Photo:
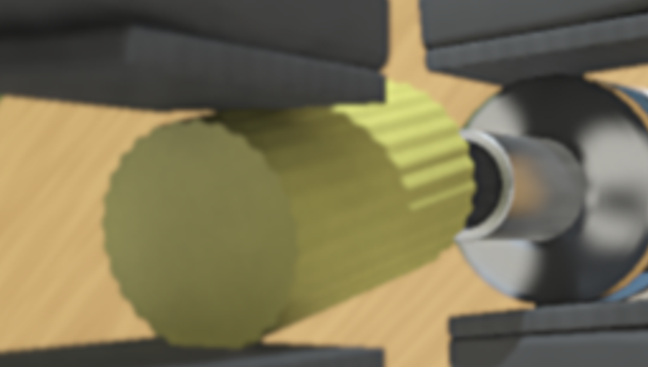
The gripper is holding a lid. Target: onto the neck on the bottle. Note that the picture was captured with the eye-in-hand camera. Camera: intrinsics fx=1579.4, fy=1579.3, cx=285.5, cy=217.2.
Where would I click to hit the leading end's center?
(384,177)
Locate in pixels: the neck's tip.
(460,185)
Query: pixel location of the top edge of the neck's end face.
(464,128)
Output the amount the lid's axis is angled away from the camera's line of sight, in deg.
29
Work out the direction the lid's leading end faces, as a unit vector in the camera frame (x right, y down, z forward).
[0.51, -0.17, 0.84]
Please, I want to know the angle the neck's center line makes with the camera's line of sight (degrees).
25
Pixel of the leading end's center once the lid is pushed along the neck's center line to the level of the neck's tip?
(480,183)
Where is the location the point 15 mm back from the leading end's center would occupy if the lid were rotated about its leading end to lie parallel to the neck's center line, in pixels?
(297,171)
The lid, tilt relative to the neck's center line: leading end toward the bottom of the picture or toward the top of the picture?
up
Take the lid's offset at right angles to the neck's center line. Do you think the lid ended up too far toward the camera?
Yes
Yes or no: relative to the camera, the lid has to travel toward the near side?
No
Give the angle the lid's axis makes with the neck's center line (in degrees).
10
